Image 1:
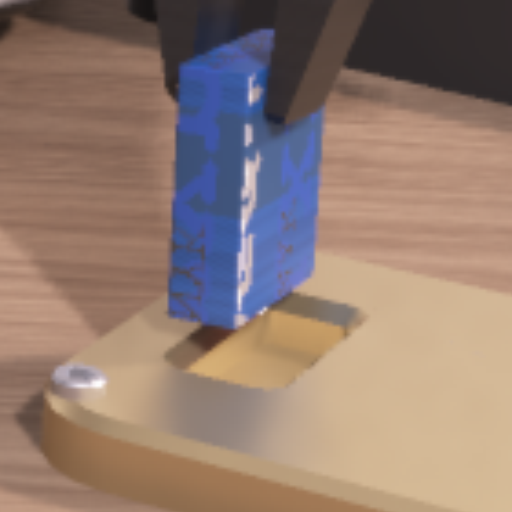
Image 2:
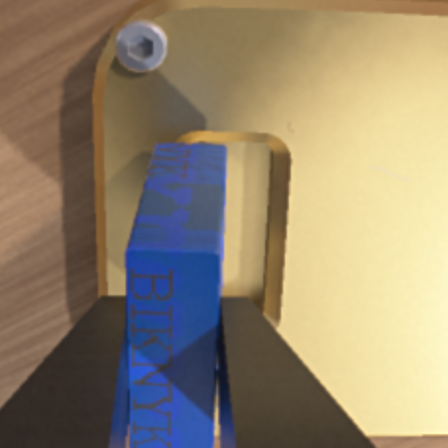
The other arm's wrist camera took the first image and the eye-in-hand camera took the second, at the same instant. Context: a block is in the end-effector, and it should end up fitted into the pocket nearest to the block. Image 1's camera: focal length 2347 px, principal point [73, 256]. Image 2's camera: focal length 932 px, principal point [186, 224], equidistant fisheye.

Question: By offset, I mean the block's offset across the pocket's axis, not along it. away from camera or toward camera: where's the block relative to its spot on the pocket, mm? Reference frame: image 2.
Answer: toward camera, 2.7 mm

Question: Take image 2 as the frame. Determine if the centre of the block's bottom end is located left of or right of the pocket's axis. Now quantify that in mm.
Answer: 4.3 mm left

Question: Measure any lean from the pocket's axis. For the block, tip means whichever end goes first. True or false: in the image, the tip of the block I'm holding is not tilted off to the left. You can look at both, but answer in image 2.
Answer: True

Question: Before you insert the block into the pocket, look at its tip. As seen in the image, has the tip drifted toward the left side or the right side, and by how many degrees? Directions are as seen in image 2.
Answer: The right side, 3 degrees
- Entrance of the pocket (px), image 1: [268, 335]
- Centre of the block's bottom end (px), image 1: [242, 295]
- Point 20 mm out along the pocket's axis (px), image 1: [286, 153]
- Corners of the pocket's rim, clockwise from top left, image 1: [176, 360], [268, 292], [354, 312], [268, 383]
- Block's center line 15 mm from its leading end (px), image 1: [250, 158]
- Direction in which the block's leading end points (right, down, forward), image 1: [-0.03, 0.95, 0.30]
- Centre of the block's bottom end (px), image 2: [189, 233]
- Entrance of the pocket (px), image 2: [226, 242]
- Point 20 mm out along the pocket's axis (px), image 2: [231, 335]
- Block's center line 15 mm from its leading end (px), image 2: [180, 297]
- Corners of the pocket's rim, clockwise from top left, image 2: [184, 146], [275, 148], [264, 329], [182, 328]
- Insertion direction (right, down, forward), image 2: [0.01, -0.44, 0.90]
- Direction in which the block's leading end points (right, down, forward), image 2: [0.06, -0.41, 0.91]
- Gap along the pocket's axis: 2.7 mm
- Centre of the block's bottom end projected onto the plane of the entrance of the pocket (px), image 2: [189, 222]
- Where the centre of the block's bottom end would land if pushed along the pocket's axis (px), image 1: [239, 319]
